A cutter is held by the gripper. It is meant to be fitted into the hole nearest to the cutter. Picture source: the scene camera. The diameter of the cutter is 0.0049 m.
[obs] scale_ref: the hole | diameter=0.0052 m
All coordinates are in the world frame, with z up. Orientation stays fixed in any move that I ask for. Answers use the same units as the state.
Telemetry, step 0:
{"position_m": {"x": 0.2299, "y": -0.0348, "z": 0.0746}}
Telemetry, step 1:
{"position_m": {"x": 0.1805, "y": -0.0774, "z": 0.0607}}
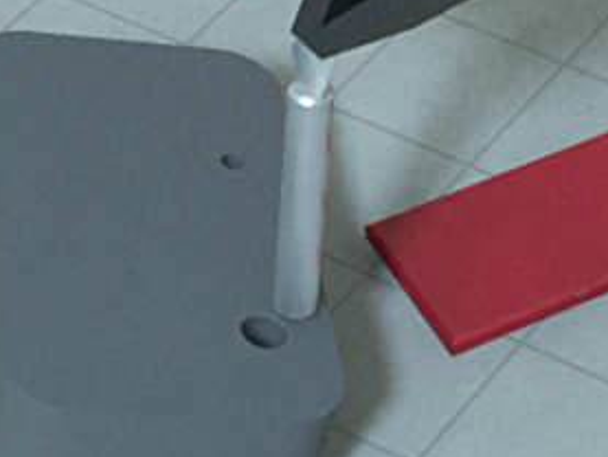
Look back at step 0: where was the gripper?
{"x": 0.2299, "y": -0.0348, "z": 0.0746}
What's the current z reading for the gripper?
0.0607
